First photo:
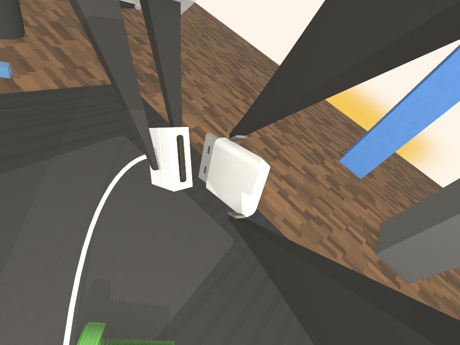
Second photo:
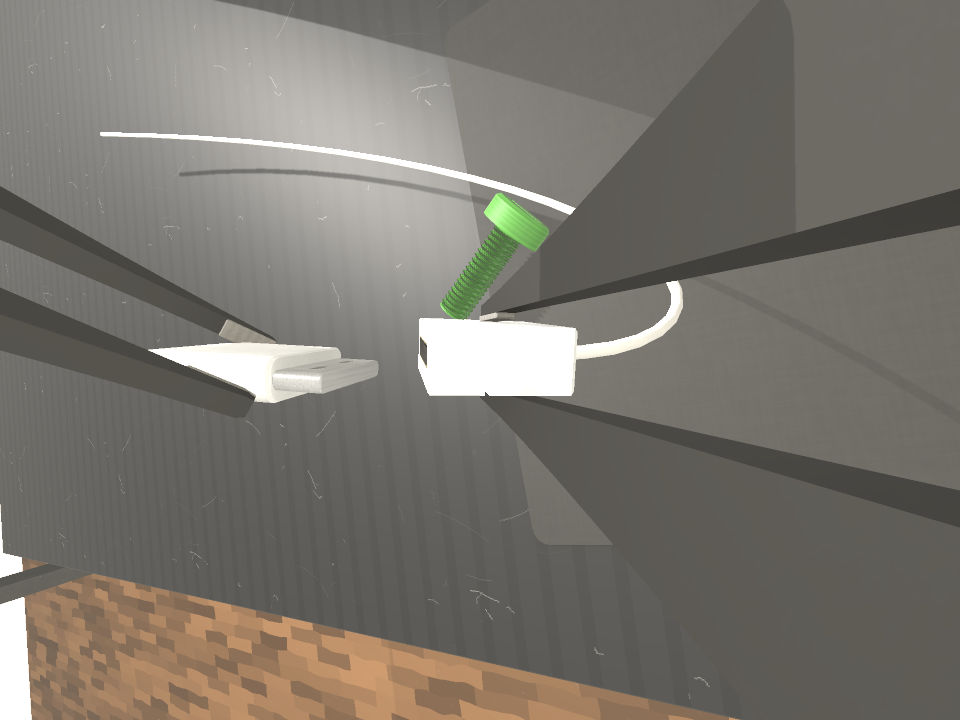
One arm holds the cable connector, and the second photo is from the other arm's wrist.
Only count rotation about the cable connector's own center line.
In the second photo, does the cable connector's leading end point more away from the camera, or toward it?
toward
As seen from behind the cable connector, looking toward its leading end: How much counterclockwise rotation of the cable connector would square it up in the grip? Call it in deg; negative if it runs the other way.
-13
